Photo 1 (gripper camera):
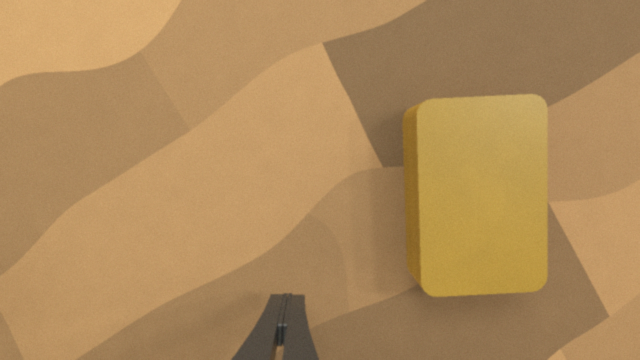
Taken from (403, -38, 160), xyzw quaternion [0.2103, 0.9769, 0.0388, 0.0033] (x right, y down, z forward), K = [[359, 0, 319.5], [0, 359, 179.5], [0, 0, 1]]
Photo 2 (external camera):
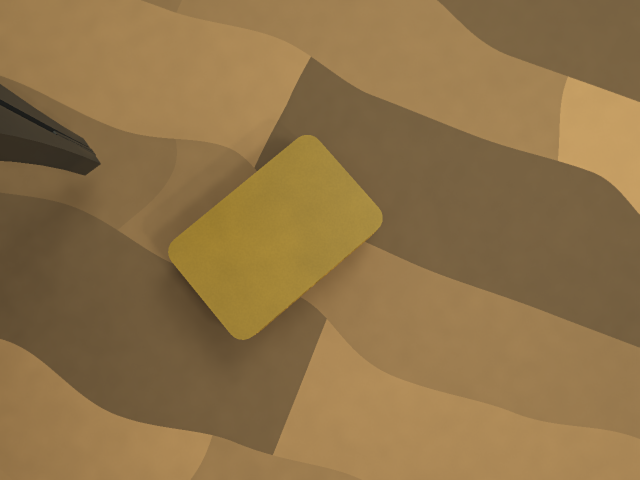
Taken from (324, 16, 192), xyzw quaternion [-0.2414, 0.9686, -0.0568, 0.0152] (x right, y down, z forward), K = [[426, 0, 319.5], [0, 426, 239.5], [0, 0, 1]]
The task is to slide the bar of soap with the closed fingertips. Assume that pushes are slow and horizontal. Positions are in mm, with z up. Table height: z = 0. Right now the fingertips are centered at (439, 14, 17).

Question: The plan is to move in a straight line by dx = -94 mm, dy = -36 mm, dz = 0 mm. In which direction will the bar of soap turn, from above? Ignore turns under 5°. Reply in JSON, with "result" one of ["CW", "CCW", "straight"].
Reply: {"result": "CW"}

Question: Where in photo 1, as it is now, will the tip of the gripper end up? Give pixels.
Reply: (464, 128)

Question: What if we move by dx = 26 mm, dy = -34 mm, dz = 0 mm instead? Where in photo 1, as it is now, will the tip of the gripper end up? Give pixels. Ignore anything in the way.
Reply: (194, 253)
